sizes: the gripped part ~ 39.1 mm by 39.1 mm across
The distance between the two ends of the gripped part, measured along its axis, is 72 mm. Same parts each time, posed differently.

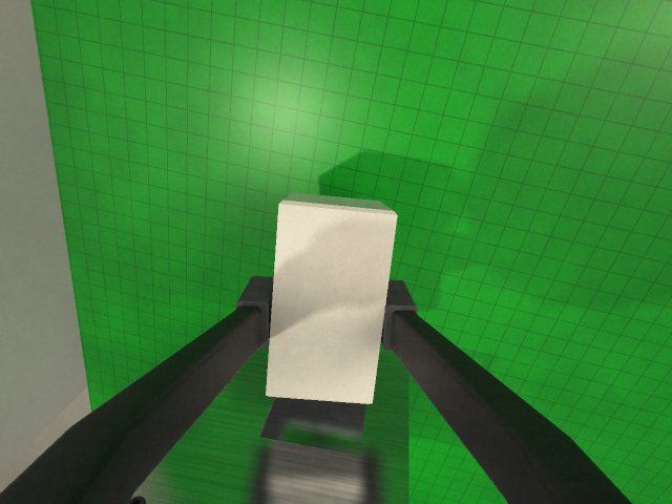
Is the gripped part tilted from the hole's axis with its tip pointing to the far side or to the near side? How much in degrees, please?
near side, 14°

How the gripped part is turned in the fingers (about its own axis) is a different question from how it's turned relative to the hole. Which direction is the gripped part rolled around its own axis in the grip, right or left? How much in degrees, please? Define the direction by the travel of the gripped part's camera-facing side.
right, 1°

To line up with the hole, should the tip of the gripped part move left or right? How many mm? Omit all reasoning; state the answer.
0 mm

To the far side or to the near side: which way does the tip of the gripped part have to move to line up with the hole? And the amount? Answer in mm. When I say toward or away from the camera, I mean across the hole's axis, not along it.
0 mm
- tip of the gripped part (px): (319, 374)

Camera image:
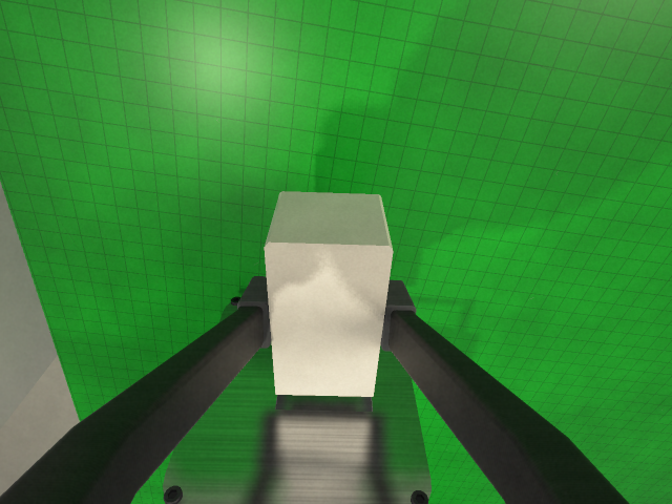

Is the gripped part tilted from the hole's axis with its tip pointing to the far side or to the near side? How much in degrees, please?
0°

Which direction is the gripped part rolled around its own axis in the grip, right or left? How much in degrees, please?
0°

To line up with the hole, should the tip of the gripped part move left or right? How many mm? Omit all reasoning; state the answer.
0 mm

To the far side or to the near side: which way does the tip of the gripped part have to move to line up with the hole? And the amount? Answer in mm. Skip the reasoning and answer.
0 mm
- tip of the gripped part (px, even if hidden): (325, 359)

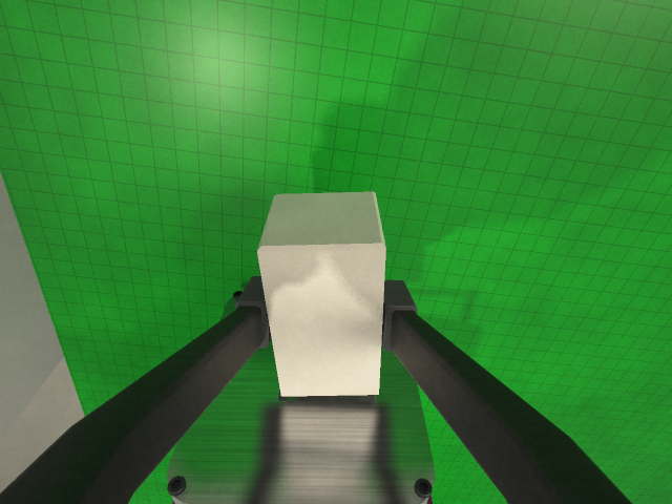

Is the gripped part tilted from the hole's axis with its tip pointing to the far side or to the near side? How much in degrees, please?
0°

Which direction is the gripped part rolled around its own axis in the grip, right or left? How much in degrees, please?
0°

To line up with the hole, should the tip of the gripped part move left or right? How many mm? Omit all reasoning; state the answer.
left, 1 mm

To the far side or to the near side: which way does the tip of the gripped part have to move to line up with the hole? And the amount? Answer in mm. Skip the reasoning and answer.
far side, 2 mm
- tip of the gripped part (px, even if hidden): (330, 359)

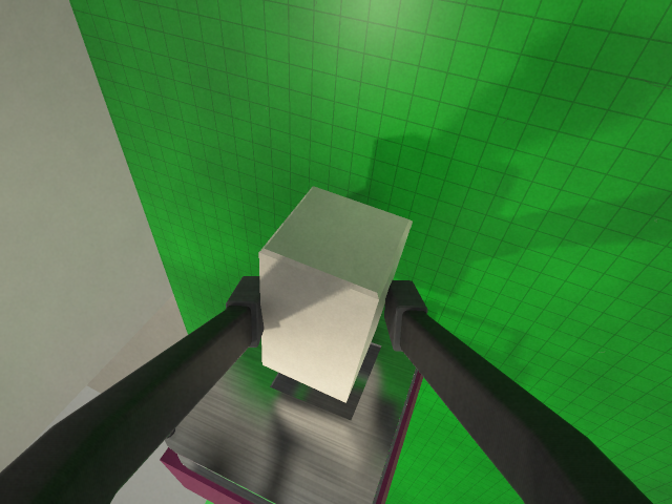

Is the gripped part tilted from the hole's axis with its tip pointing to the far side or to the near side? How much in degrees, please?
far side, 4°

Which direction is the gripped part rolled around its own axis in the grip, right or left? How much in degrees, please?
left, 22°

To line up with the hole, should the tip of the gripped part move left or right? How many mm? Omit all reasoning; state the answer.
right, 2 mm

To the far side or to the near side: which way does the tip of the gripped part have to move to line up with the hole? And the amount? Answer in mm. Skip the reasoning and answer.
near side, 2 mm
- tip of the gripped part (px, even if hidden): (321, 348)

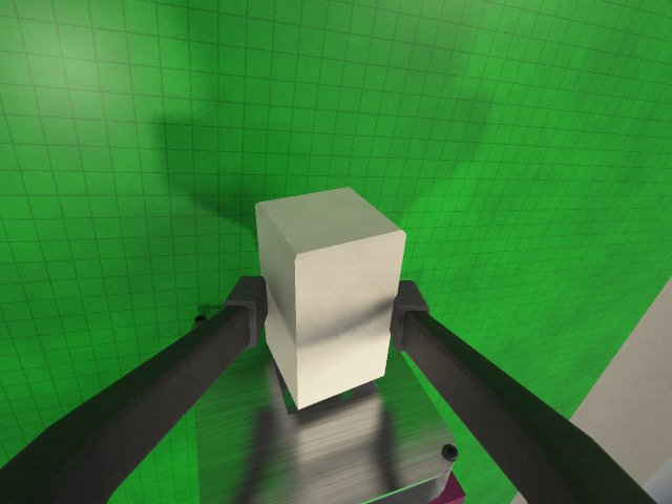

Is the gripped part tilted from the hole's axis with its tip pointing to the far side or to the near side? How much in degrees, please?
0°

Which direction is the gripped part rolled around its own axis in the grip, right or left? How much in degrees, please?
right, 26°

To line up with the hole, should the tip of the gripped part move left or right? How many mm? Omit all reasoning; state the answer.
left, 1 mm

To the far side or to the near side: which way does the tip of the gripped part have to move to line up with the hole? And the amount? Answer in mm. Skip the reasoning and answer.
far side, 2 mm
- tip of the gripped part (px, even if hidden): (322, 359)

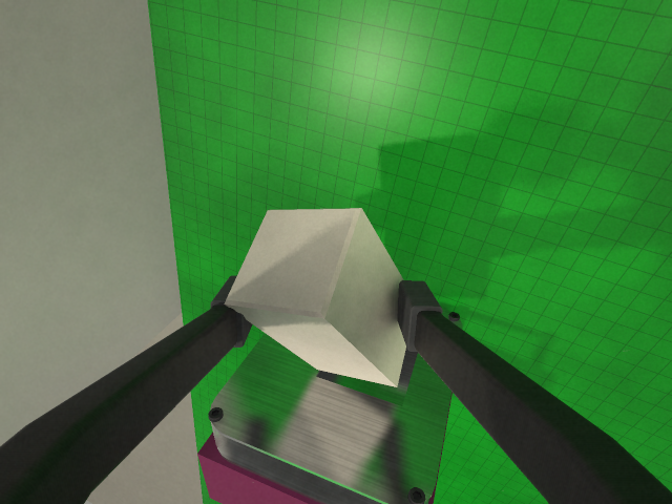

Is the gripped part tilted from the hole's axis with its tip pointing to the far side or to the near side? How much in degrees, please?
far side, 25°

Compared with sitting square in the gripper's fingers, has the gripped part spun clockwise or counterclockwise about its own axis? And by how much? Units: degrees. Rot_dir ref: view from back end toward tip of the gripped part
clockwise, 18°

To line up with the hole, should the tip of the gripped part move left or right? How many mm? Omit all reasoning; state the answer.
right, 3 mm

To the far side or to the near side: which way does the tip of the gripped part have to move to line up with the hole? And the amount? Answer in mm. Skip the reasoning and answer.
0 mm
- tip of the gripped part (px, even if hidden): (367, 336)

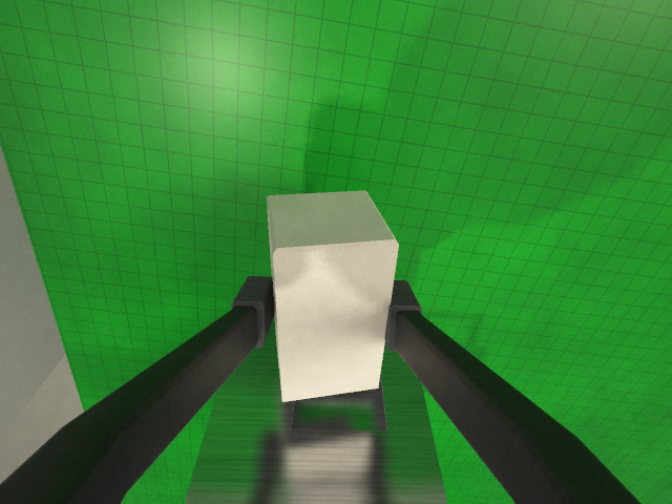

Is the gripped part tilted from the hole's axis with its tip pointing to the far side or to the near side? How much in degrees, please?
0°

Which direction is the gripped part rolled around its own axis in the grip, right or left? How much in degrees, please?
right, 11°

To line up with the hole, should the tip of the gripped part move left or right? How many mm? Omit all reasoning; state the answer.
right, 8 mm

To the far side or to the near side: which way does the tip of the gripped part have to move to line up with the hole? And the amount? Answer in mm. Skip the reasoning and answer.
near side, 3 mm
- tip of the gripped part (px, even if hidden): (323, 359)
